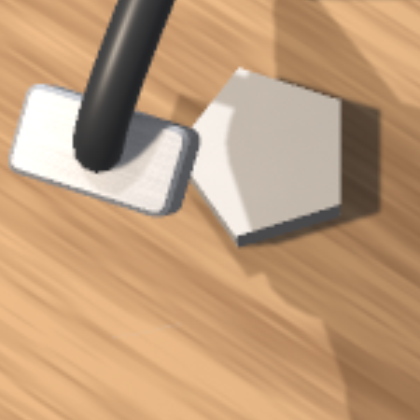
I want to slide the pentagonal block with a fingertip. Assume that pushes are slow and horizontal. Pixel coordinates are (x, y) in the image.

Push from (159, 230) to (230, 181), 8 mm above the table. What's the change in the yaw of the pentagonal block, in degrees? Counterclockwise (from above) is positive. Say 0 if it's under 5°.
0
